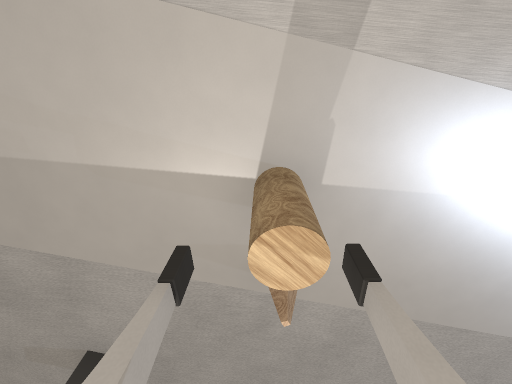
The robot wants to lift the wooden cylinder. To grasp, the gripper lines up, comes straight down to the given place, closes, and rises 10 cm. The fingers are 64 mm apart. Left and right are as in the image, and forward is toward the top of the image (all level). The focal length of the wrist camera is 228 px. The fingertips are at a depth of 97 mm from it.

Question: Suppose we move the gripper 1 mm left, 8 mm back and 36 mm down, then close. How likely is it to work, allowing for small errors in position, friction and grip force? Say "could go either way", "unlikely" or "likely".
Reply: likely

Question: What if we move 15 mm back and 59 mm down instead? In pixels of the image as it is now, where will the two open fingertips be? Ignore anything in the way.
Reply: (219, 216) and (312, 215)

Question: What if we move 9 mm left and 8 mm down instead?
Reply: (179, 245) and (318, 243)

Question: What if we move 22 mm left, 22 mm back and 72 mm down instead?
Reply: (194, 215) and (278, 214)

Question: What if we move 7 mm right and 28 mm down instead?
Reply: (219, 222) and (339, 220)
